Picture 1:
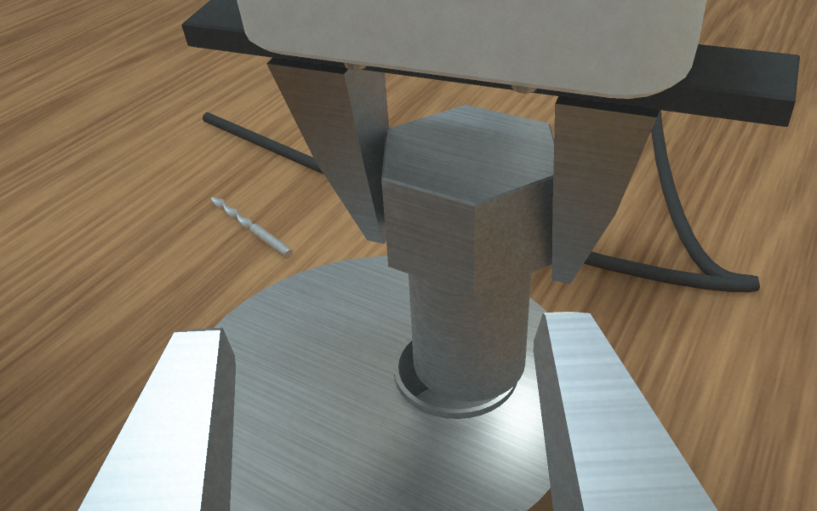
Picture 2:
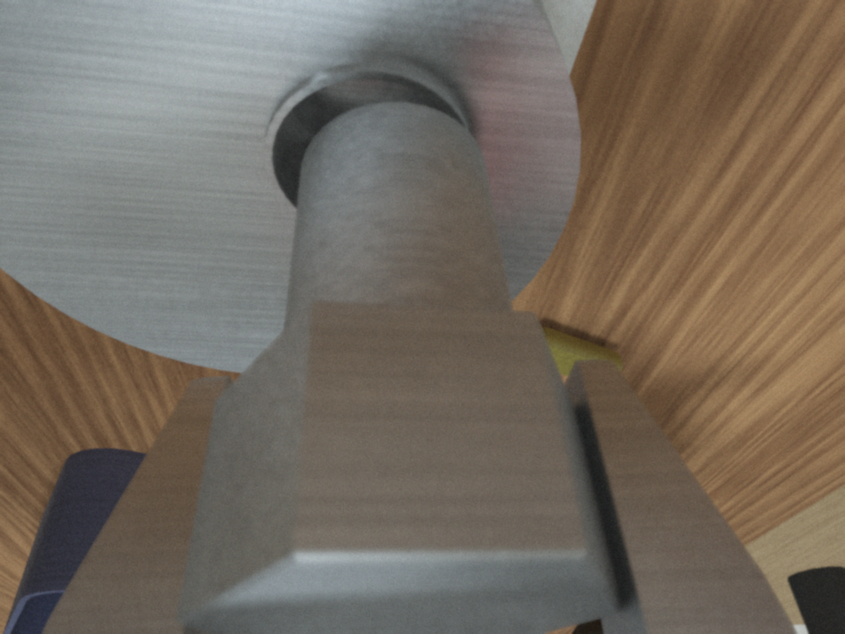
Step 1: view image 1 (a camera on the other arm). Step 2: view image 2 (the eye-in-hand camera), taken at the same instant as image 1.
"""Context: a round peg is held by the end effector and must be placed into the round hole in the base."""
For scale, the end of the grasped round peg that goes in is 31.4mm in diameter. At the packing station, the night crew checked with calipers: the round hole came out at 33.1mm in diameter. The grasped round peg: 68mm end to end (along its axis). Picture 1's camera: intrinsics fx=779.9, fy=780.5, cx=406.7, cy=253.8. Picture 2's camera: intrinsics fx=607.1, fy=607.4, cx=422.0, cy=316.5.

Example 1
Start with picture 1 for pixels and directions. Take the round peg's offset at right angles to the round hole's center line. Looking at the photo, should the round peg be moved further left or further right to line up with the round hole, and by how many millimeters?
Further left, 3.7 mm

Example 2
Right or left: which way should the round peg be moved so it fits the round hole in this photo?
left

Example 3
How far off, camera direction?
1.8 mm too close to the camera.

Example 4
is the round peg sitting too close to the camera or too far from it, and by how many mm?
too close to the camera, 1.8 mm
